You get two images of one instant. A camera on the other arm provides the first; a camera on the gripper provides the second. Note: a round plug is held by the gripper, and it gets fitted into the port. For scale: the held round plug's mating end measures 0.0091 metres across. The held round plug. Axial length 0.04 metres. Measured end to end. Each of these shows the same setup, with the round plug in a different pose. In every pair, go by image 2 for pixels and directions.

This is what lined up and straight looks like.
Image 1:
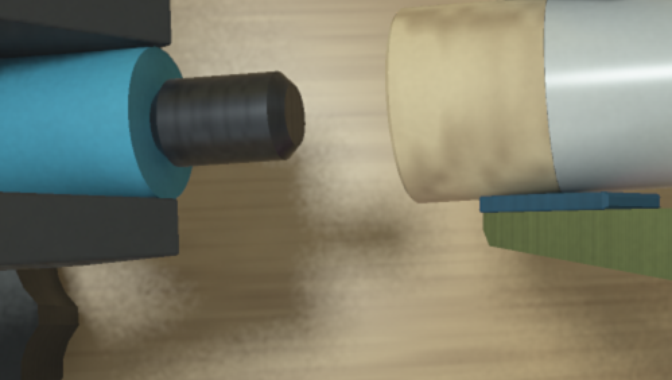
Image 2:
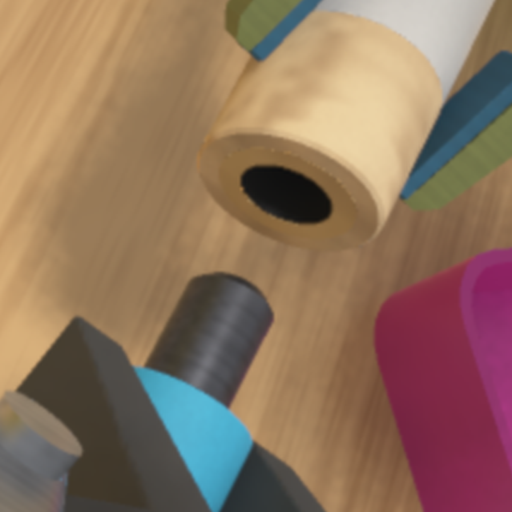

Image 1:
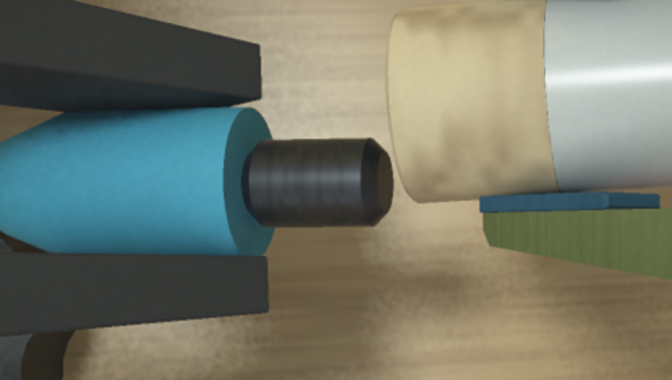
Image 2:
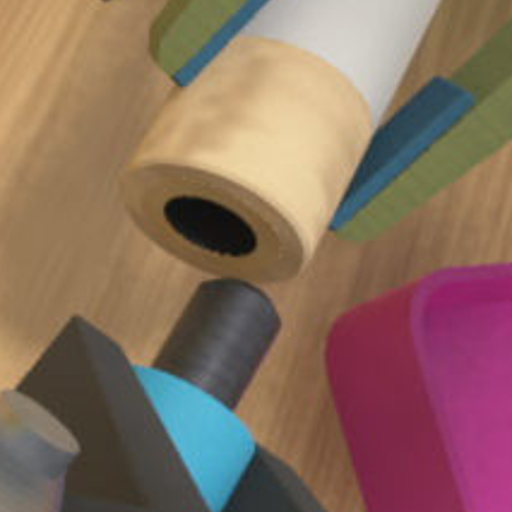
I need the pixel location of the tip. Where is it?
(244, 297)

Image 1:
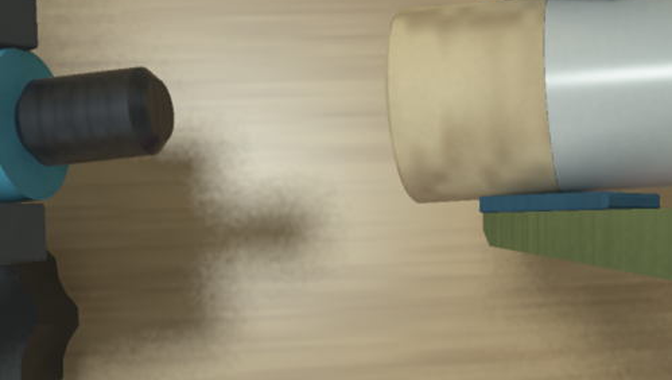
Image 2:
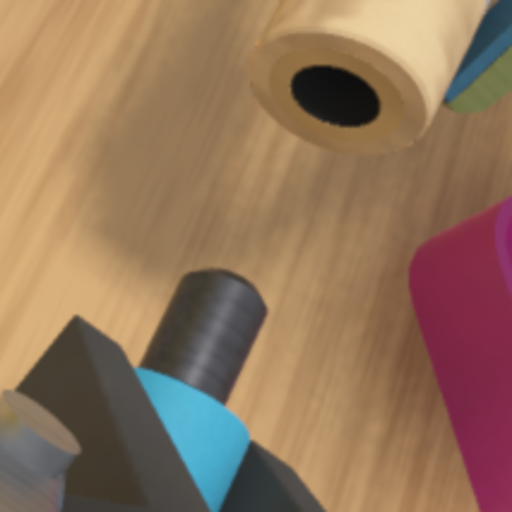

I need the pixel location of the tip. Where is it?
(228, 285)

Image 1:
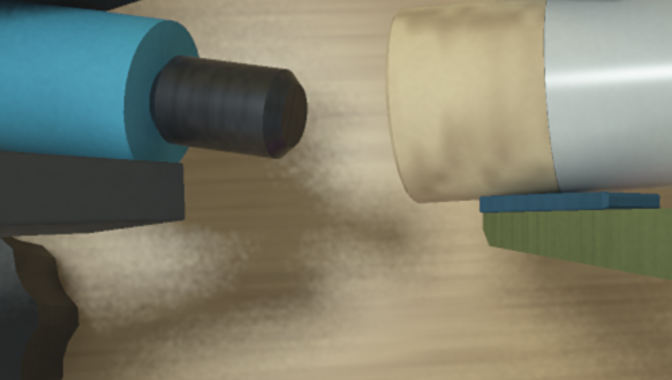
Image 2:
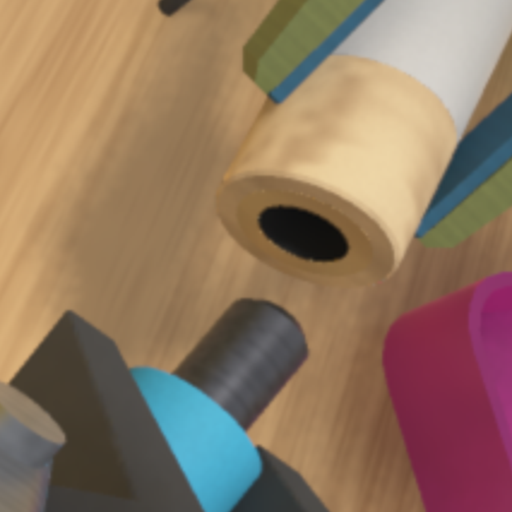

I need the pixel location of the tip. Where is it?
(276, 322)

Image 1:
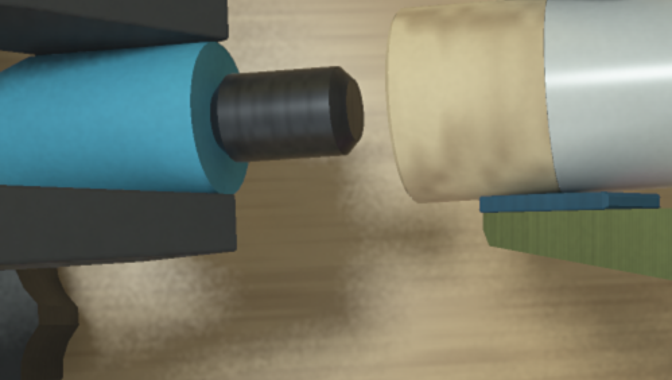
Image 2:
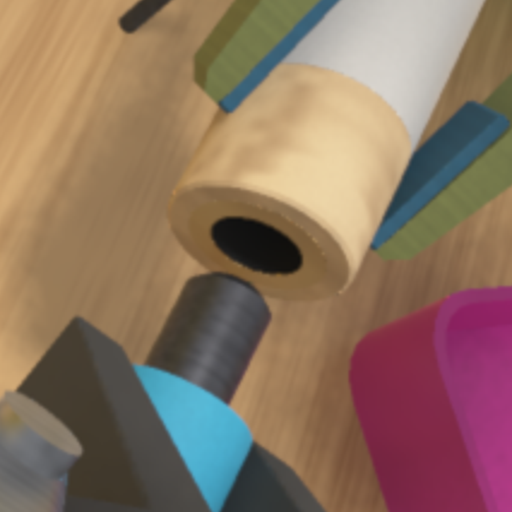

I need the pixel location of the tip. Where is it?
(232, 291)
